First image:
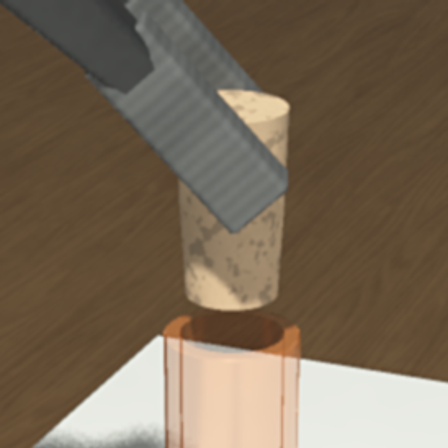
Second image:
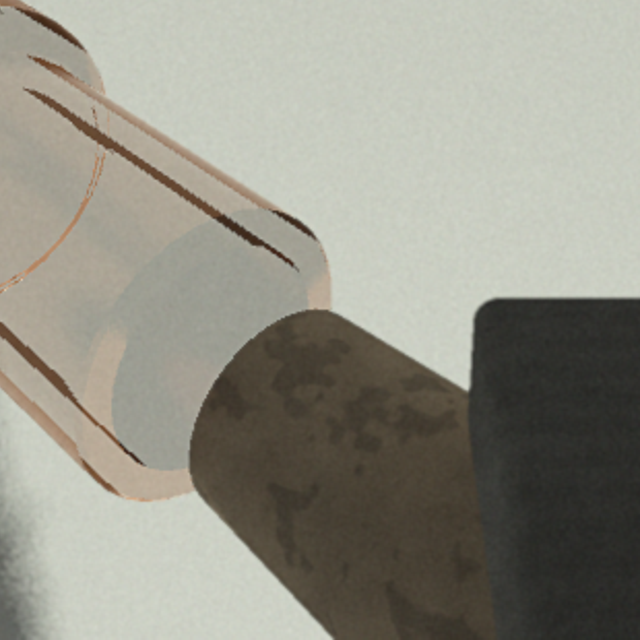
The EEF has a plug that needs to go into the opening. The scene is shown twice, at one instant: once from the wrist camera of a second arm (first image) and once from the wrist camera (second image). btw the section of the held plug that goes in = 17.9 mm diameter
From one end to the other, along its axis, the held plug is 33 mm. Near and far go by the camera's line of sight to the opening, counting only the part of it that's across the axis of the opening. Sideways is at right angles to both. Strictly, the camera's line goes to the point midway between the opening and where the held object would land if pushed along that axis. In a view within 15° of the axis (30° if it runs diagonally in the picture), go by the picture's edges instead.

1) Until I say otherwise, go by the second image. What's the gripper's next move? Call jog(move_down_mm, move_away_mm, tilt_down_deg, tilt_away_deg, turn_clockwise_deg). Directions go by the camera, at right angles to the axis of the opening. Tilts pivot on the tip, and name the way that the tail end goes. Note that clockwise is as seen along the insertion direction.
jog(-0.1, 0.1, 0, 0, 0)
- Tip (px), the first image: [231, 292]
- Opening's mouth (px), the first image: [232, 332]
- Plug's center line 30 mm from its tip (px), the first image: [232, 125]
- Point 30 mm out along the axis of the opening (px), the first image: [232, 168]
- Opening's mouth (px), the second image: [215, 359]
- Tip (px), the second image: [278, 410]
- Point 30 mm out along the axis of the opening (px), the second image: [519, 600]
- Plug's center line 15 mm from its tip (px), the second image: [429, 531]
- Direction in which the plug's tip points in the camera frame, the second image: [-0.67, -0.33, 0.67]
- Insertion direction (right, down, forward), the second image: [-0.67, -0.33, 0.67]
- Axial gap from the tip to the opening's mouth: 7.5 mm
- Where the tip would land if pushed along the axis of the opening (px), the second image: [214, 359]
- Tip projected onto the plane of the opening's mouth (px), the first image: [231, 332]
